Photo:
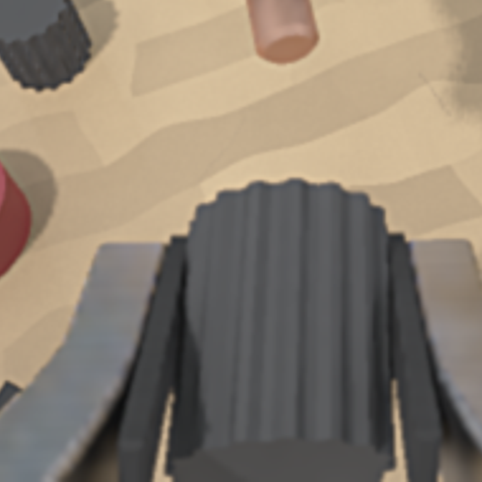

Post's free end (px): (289,49)
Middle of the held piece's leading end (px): (289,224)
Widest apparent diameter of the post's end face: 51 px
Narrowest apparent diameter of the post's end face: 27 px
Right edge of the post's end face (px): (313,43)
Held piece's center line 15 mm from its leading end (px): (284,374)
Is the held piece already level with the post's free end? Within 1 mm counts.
No
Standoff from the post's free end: 21.7 mm
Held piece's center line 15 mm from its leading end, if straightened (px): (318,369)
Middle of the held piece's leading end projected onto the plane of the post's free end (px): (256,55)
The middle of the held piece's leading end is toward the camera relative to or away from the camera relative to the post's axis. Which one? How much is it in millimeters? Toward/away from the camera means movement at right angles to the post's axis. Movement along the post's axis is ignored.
Toward, 0.4 mm
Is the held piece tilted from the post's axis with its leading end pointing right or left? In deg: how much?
Right, 12.3°
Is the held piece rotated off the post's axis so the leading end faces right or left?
Right
